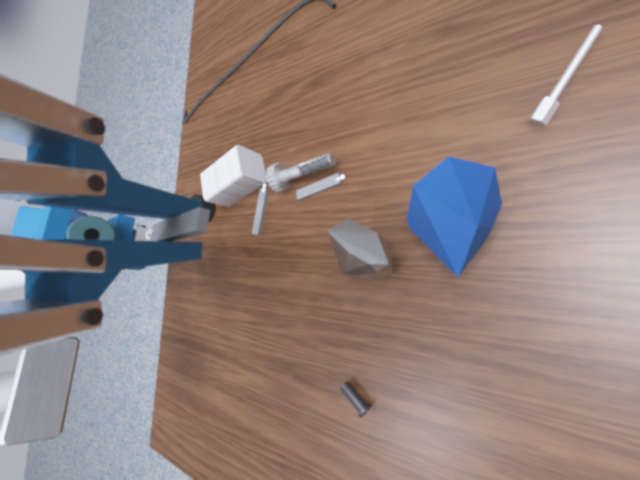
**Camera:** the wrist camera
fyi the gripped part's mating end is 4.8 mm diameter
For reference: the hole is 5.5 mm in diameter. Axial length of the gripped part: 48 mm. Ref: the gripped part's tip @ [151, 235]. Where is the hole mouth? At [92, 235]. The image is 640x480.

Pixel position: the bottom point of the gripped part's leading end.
[151, 241]
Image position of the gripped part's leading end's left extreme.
[145, 235]
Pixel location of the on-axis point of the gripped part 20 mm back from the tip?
[169, 230]
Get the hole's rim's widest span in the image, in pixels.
16
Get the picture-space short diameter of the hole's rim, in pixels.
13
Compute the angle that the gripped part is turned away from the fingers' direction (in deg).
64
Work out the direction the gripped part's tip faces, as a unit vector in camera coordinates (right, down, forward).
[-0.72, 0.10, 0.68]
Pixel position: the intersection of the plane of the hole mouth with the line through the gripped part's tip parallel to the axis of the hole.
[147, 236]
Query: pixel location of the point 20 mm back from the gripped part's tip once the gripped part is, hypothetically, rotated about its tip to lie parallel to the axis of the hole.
[166, 233]
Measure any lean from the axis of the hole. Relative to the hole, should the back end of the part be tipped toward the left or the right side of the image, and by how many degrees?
Toward the left side, 4 degrees
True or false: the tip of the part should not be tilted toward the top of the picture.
False
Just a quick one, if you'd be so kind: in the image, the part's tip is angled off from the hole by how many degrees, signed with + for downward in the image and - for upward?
+3°
